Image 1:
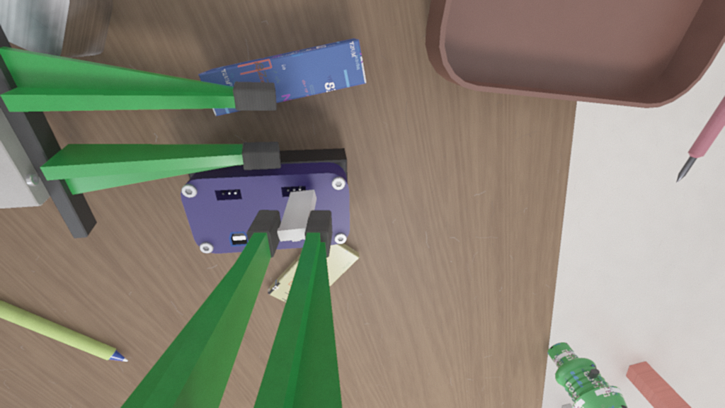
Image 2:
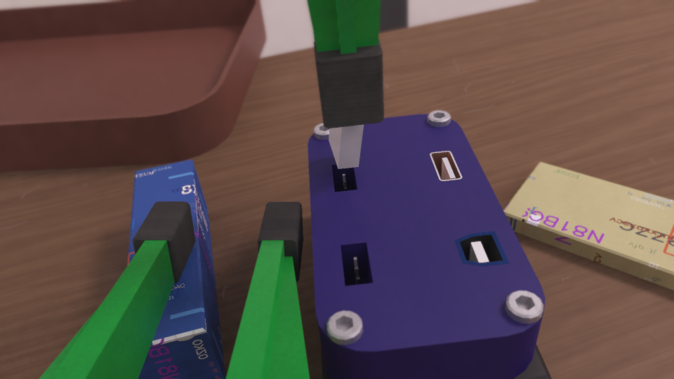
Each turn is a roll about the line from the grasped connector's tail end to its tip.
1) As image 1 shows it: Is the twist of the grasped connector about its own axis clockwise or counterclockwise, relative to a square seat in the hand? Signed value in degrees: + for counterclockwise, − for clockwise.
8

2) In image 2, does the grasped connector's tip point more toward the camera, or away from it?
Away
